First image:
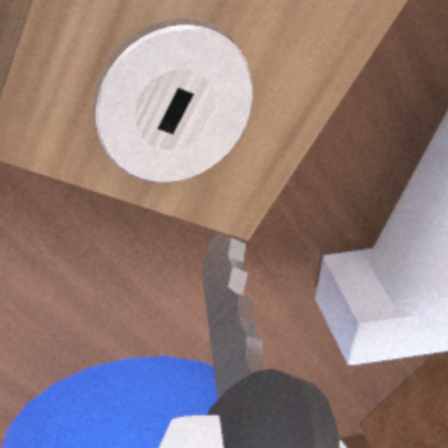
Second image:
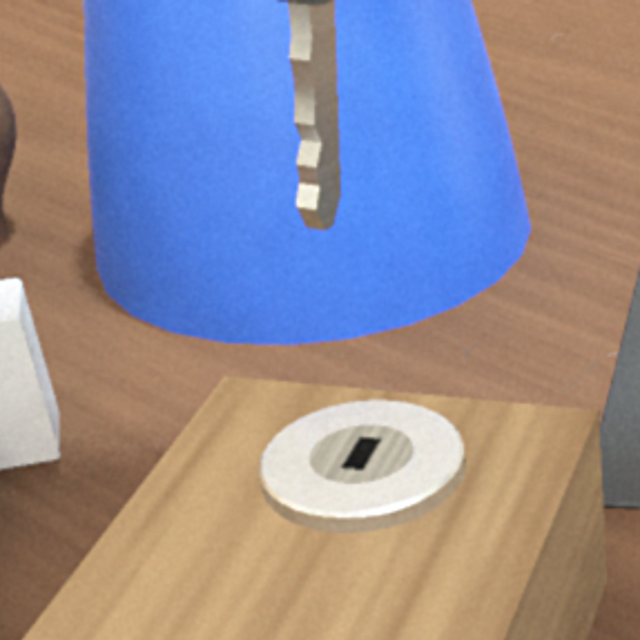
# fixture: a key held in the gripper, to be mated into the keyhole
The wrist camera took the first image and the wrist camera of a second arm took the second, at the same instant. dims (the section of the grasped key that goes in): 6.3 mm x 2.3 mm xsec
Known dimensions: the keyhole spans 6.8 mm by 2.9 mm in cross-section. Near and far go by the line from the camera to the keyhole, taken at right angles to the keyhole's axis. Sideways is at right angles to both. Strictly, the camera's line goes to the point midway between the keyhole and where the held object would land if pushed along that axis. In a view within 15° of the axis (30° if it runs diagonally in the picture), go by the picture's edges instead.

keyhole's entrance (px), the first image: (175, 111)
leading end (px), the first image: (220, 240)
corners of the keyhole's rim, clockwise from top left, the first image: (177, 86), (194, 93), (173, 135), (156, 129)
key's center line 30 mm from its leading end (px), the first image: (250, 437)
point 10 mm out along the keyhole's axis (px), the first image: (189, 145)
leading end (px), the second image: (320, 227)
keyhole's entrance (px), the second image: (361, 453)
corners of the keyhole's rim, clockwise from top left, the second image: (359, 436), (382, 438), (363, 471), (339, 468)
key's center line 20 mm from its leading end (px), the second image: (312, 40)
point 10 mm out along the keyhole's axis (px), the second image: (350, 381)
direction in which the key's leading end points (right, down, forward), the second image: [-0.07, 0.88, 0.47]
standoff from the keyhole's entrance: 28.0 mm
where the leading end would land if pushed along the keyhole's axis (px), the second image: (354, 439)
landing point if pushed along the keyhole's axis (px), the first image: (177, 132)
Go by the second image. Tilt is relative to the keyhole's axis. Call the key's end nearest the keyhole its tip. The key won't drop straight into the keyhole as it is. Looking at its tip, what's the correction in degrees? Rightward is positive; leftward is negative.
+7°
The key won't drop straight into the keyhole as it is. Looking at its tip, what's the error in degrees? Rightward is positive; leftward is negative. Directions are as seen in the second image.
-7°
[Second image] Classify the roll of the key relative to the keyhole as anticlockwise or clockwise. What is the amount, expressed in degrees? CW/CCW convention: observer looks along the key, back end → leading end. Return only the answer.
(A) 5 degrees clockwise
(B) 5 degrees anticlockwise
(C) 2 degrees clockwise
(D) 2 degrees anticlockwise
A
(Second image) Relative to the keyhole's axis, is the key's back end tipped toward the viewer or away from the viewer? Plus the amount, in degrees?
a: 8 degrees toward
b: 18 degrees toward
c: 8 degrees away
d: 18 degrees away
c
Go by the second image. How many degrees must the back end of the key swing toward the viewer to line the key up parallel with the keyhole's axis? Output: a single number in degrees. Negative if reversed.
8
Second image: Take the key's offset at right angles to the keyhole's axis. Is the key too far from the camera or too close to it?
Too far from the camera, by 3.3 mm.
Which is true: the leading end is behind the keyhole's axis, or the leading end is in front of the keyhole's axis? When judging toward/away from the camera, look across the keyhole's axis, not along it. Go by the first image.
behind
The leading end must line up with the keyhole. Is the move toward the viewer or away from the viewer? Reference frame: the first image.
toward
